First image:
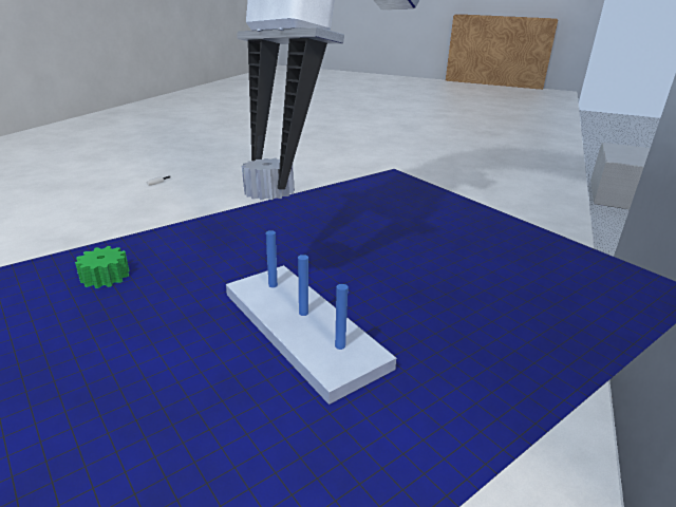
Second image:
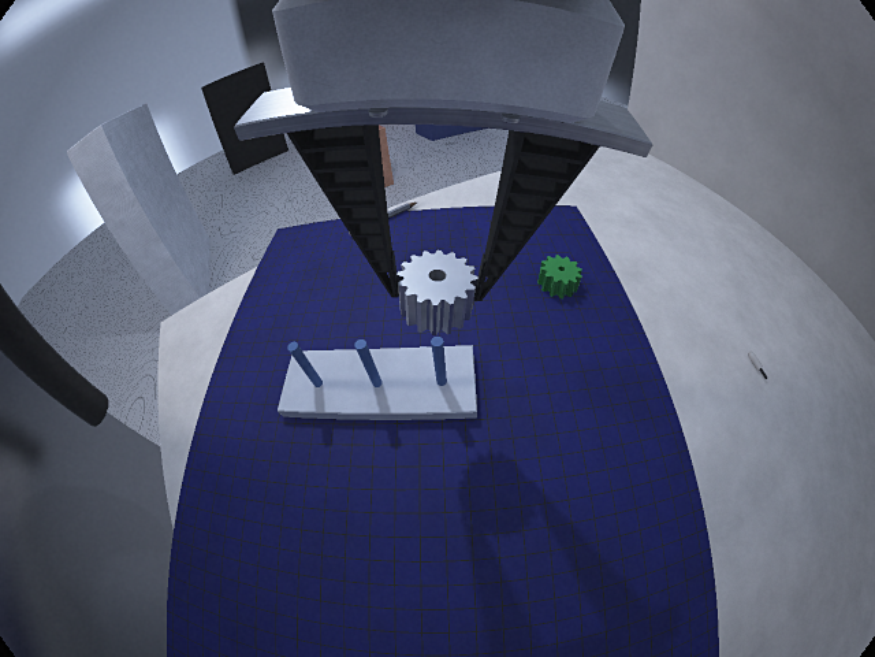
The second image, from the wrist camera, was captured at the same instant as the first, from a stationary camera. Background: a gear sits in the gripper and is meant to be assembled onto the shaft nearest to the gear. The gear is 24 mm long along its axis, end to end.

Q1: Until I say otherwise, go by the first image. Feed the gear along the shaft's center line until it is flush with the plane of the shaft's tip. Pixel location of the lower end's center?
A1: (271, 231)
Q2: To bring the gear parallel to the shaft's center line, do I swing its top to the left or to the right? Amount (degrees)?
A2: Right, 2 deg
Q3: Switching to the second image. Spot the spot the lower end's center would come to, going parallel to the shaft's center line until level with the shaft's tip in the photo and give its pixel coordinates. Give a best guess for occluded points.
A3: (440, 343)
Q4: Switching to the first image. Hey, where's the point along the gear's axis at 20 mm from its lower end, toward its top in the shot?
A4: (267, 168)
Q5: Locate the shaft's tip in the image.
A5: (270, 232)
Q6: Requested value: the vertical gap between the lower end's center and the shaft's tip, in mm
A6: 36 mm
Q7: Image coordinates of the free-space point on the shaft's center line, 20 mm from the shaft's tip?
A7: (269, 211)
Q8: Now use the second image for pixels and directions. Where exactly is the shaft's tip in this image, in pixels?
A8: (437, 341)
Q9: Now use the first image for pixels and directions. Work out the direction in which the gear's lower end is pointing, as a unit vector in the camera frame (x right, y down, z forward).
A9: [0.03, 0.91, 0.41]
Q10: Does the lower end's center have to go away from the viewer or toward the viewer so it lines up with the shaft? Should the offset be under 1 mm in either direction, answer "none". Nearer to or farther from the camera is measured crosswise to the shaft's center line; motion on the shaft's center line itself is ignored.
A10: Toward
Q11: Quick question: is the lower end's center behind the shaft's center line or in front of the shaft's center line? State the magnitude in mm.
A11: Behind, 3 mm
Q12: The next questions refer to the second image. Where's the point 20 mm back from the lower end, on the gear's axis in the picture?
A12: (437, 280)
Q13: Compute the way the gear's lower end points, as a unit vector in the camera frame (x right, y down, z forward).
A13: [-0.03, 0.61, 0.79]
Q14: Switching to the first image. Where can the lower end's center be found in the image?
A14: (269, 192)
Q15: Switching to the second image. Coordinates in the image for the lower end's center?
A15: (436, 306)
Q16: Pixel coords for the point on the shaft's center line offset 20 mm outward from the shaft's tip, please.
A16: (434, 321)
